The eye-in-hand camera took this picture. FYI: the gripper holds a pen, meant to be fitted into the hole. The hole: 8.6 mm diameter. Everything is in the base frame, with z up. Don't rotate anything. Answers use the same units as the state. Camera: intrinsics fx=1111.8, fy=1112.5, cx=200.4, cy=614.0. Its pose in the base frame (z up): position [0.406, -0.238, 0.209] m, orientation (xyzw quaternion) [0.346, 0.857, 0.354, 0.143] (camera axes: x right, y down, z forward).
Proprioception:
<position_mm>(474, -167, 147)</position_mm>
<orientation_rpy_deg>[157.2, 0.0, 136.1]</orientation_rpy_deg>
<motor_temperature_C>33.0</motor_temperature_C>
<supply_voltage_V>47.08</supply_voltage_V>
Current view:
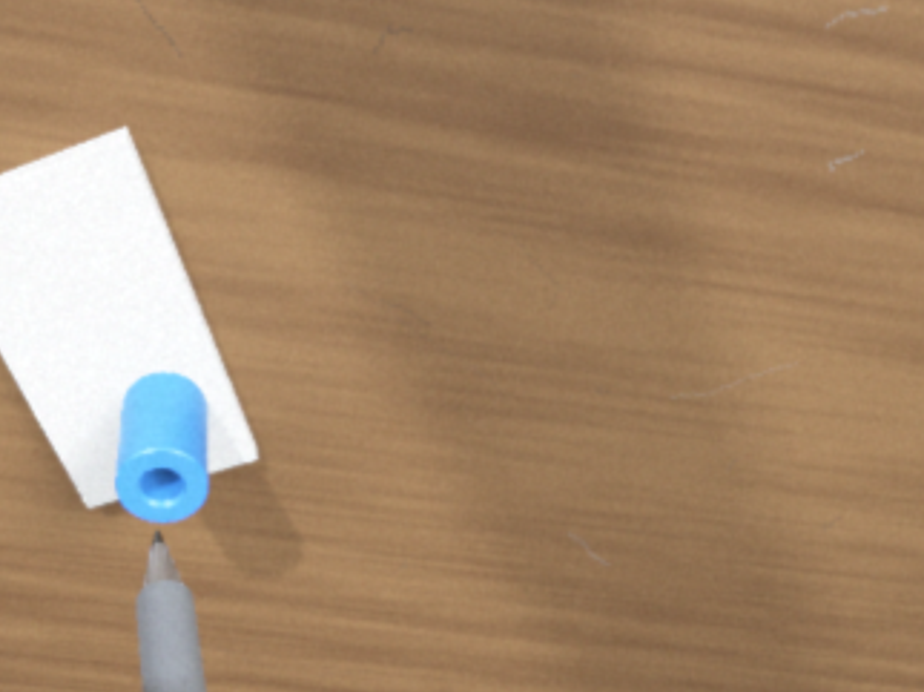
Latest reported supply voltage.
47.08 V
